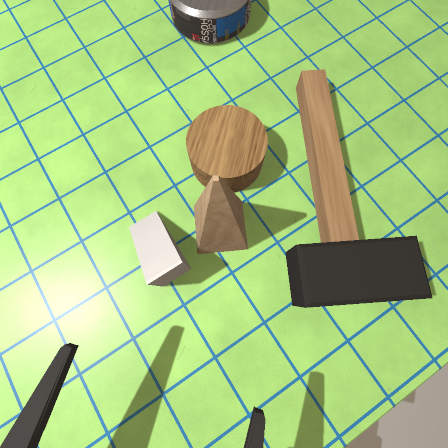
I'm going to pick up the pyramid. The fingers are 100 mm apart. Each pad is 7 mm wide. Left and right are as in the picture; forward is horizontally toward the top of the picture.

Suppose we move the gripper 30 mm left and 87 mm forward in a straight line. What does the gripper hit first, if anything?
Nothing
